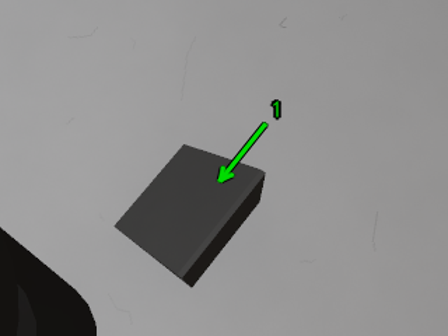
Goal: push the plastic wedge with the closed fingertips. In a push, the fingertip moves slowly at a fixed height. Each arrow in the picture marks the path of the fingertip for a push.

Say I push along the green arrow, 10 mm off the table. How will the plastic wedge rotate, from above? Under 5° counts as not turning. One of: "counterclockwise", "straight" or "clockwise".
straight
